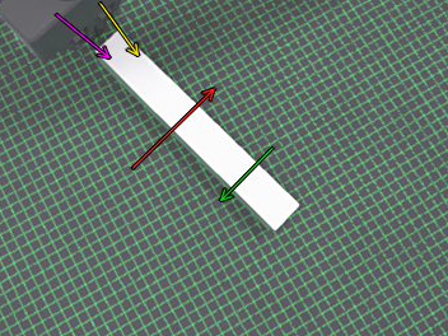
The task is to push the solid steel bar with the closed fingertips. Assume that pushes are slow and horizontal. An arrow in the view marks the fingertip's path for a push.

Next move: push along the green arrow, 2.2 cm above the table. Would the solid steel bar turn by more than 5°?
Yes
